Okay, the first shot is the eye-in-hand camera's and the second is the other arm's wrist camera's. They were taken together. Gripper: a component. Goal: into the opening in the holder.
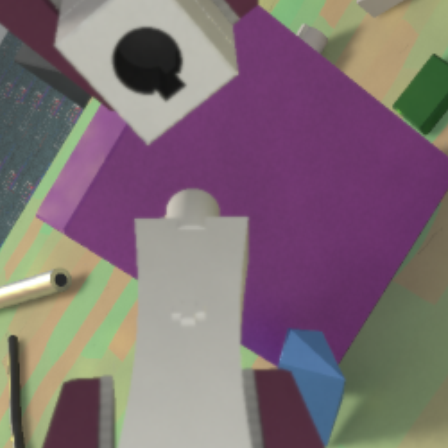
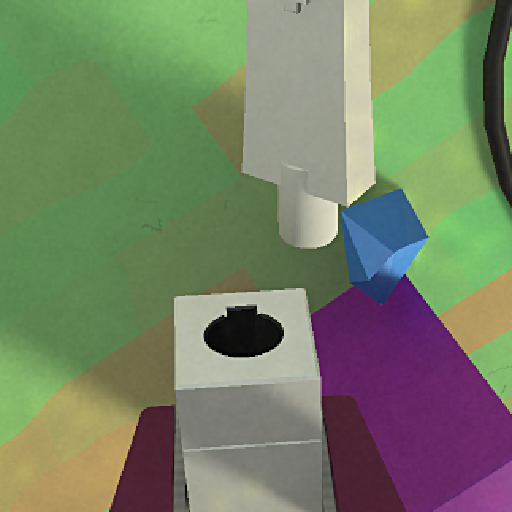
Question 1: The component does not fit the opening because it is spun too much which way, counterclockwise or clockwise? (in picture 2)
clockwise

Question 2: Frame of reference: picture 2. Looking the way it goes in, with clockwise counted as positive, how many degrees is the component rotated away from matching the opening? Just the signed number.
+38

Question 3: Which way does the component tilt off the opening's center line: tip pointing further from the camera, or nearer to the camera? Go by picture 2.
Further

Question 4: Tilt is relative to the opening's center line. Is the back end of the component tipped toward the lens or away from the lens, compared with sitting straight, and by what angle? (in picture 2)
Toward the lens, 3°

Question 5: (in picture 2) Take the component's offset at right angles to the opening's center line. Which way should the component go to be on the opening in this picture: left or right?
left

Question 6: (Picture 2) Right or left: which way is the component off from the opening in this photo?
It's off to the right.

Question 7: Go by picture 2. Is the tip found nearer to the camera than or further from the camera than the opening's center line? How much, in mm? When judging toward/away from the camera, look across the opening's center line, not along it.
Further, 20.9 mm

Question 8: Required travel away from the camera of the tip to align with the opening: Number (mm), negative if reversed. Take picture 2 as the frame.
-20.9
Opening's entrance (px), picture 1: (147, 61)
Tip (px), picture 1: (193, 211)
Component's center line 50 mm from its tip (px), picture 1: (186, 431)
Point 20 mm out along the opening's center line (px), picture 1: (146, 132)
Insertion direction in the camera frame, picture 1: [-0.03, -0.66, 0.75]
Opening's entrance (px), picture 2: (243, 333)
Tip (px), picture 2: (308, 232)
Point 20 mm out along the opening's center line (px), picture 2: (233, 169)
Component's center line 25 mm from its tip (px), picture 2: (307, 38)
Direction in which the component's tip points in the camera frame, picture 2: [0.01, 0.71, 0.71]
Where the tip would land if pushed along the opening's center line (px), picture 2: (308, 238)
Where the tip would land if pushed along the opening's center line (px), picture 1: (192, 208)

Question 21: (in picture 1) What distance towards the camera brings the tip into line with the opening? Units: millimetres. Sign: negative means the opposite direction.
21.7
